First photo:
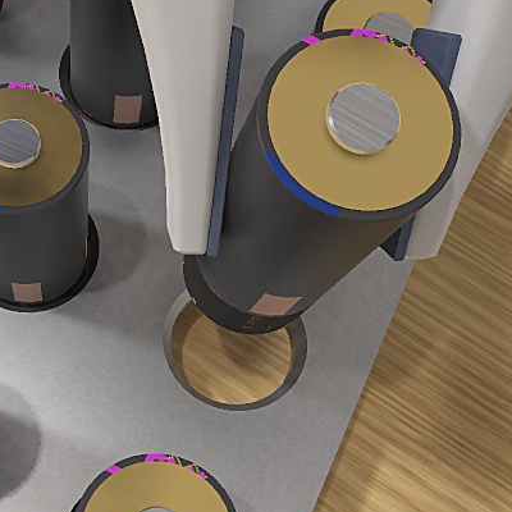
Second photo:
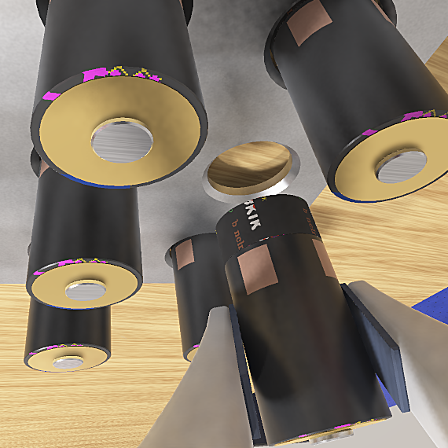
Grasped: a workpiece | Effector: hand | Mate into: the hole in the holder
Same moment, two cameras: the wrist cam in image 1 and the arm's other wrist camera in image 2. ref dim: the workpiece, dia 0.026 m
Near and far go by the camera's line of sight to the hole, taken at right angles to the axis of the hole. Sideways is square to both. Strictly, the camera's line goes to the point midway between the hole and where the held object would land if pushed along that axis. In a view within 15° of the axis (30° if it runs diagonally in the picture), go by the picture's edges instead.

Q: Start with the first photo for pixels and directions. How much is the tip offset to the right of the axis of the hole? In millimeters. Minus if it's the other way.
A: -4.6

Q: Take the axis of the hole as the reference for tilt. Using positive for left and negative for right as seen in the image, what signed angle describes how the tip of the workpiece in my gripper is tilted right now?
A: 4°

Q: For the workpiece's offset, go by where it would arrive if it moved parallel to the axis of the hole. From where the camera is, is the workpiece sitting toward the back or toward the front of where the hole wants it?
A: back

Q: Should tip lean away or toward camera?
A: toward

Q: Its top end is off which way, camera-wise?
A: Toward the camera.

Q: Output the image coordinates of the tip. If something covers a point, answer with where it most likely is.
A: (249, 269)

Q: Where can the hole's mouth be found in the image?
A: (235, 340)

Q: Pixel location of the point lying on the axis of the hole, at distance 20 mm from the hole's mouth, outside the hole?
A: (257, 304)

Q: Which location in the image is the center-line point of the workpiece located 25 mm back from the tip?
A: (293, 211)

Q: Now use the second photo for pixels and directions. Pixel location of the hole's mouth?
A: (251, 175)

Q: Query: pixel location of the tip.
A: (261, 218)

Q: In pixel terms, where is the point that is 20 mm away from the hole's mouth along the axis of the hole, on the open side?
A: (266, 230)

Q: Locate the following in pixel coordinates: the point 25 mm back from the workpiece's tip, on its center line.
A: (290, 310)

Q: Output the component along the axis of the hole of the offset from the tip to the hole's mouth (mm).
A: 20.2

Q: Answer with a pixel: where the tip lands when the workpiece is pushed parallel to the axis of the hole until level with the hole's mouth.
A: (245, 162)

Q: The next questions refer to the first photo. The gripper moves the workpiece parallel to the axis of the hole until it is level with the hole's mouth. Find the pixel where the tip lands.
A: (227, 310)

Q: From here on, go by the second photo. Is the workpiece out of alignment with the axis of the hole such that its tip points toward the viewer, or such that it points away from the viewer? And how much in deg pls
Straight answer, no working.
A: 5° toward

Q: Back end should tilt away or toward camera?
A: toward

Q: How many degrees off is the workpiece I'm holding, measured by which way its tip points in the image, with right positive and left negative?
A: -2°

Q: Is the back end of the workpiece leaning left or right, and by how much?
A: Right, 2°
